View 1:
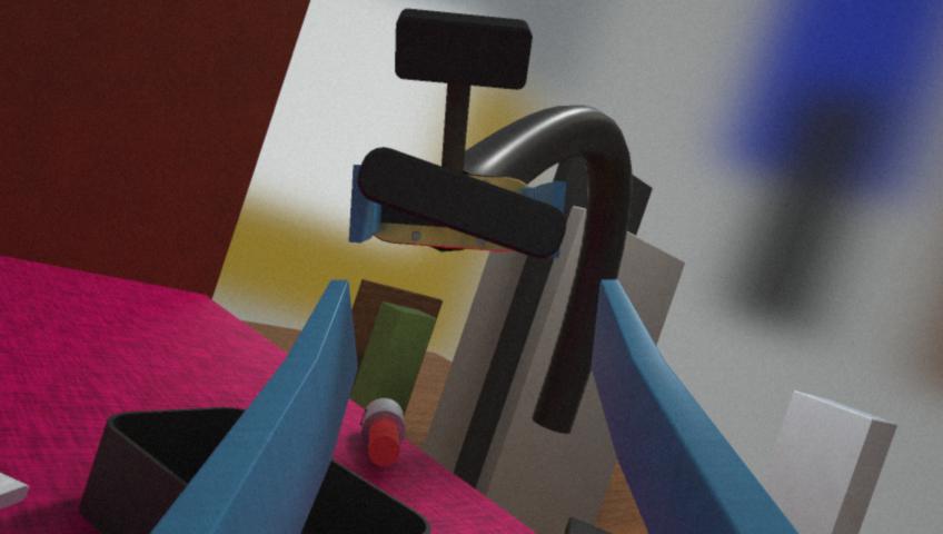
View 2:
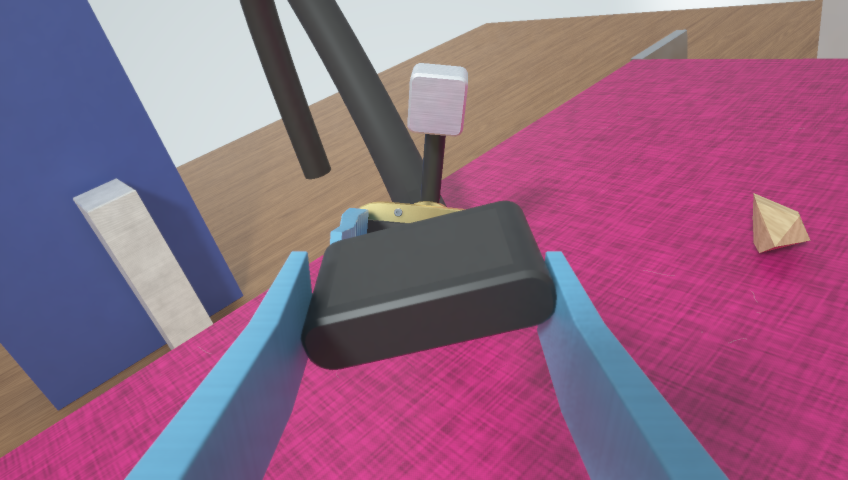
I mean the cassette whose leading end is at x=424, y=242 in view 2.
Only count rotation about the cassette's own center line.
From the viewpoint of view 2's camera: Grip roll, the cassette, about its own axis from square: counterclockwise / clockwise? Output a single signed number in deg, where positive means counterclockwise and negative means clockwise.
+14.6
